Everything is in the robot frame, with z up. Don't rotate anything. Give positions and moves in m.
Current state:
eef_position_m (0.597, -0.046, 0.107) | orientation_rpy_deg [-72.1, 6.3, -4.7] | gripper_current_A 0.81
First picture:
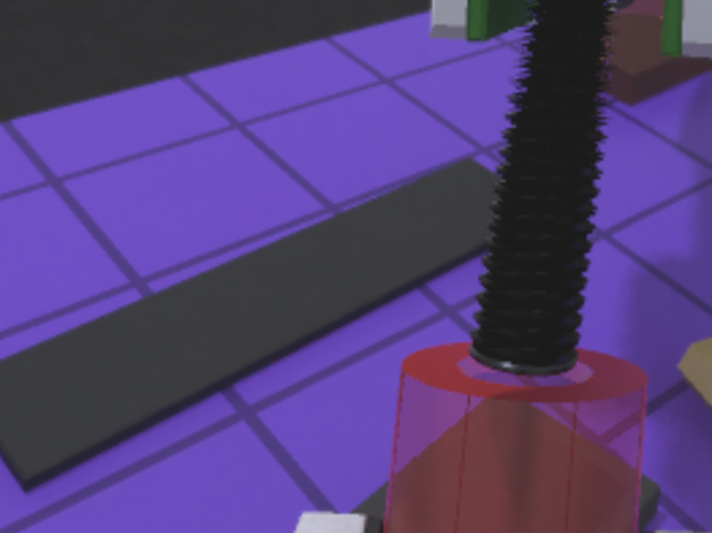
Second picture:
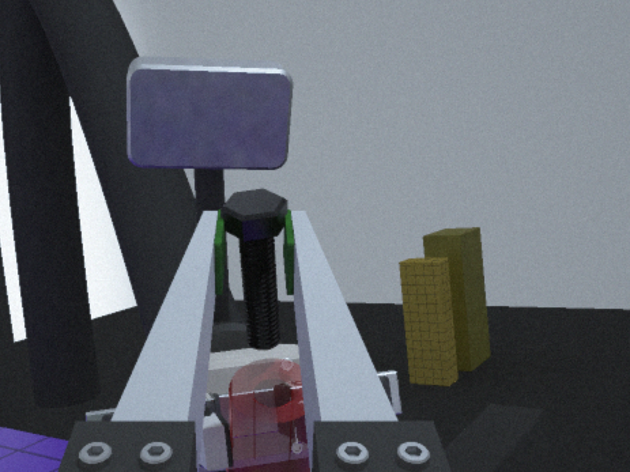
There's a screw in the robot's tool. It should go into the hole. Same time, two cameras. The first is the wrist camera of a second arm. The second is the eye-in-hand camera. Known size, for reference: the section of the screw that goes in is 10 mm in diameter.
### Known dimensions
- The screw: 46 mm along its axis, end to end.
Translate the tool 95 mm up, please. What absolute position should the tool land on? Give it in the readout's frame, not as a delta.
(0.597, -0.046, 0.202)
